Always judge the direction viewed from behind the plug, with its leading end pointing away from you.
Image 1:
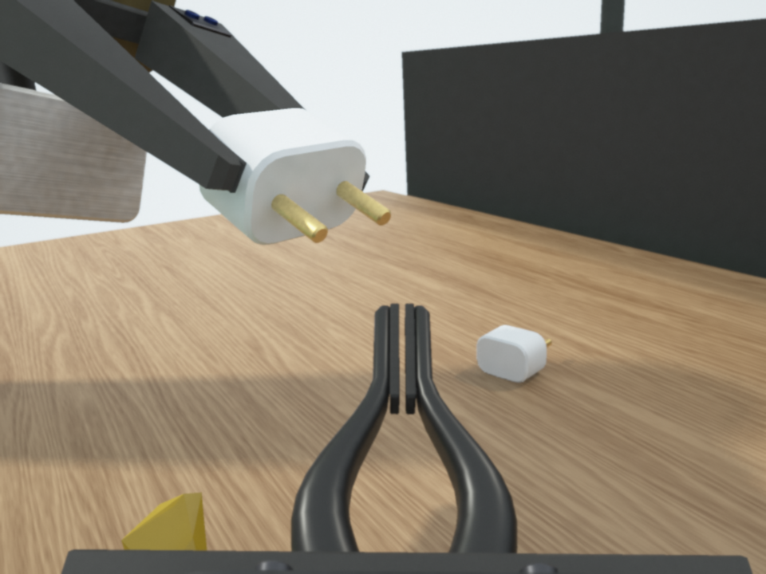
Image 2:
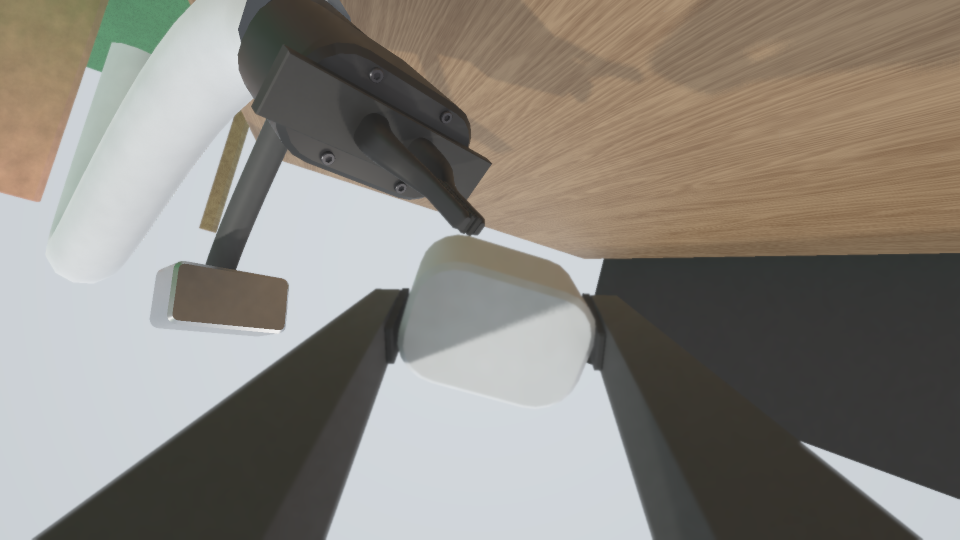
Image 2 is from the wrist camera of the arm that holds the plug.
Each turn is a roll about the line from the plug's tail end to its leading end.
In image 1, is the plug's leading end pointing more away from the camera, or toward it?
toward

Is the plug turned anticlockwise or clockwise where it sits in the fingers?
clockwise
